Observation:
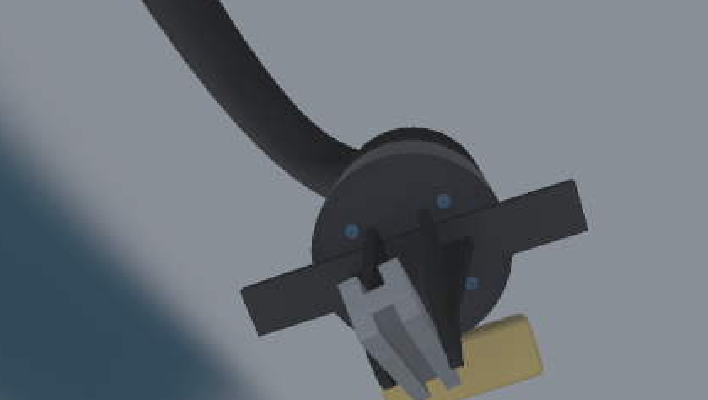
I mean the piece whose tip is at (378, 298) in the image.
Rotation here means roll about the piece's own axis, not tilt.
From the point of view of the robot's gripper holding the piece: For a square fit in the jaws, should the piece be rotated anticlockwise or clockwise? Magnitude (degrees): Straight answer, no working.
Anticlockwise, 8°
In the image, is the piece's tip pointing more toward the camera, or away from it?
Toward
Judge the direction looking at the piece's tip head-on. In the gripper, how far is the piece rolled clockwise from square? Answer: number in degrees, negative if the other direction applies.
-8
